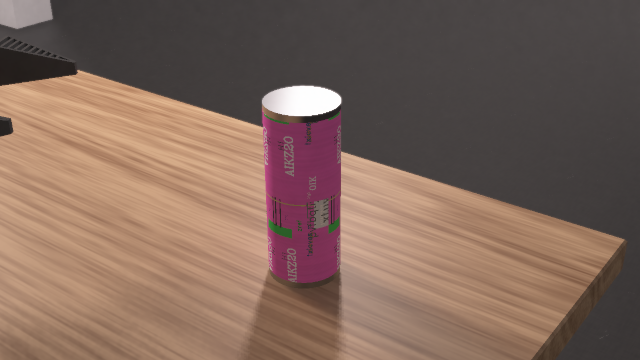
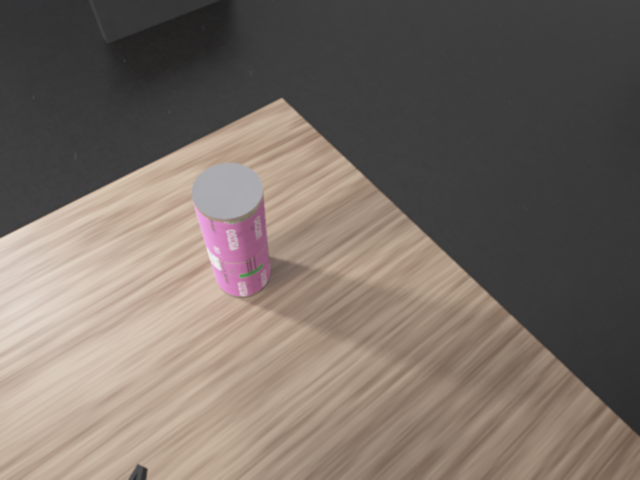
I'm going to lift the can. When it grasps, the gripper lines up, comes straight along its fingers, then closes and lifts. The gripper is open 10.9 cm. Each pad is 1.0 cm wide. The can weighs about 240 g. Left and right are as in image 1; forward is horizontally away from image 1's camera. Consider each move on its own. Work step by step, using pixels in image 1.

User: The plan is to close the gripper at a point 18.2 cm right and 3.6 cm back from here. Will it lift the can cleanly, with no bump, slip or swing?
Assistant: Open fingertips: [287, 146] and [309, 83]
Their height above the table: 12.5 cm
Way in: clear.
The fingers overlap it by 2.5 cm from their tips.
Width at the pads: 5.2 cm
Once gripped, the pads press on it about 5° from head-on.
Weight: about 240 g
Center of mass: [303, 188]
The pads can hold that.
Answer: Yes

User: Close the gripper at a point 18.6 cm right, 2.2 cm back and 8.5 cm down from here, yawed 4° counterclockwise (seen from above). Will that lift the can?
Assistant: Open fingertips: [302, 251] and [311, 177]
Their height above the table: 4.0 cm
Way in: clear.
The fingers overlap it by 2.8 cm from their tips.
Width at the pads: 5.2 cm
Once gripped, the pads press on it head-on.
Weight: about 240 g
Center of mass: [303, 188]
The pads can hold that.
Answer: Yes
